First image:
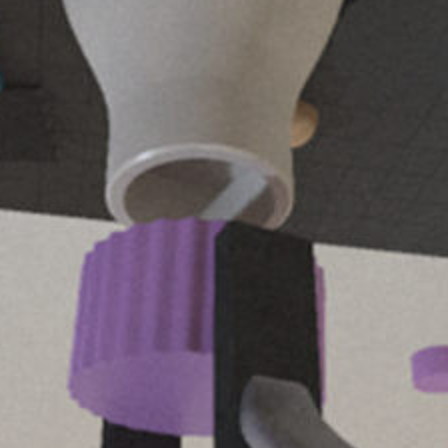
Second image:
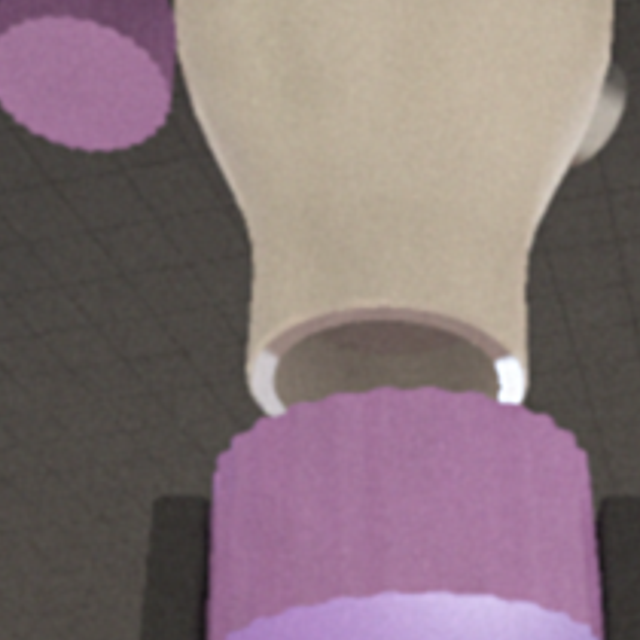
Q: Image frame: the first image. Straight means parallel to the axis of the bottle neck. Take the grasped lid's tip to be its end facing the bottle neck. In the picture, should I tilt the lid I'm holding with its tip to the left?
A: Yes

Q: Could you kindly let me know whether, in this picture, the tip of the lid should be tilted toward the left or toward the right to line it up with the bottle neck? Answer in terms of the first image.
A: The tip should be tilted toward the left.

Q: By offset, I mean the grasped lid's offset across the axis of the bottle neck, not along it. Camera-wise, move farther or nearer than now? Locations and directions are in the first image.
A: Nearer

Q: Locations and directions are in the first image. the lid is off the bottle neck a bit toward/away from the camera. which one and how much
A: away, 1.9 mm

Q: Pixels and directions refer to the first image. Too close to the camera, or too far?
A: Too far.

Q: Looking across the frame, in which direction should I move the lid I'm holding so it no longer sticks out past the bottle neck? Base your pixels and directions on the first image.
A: To the left.

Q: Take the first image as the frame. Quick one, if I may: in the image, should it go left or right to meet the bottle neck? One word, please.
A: left
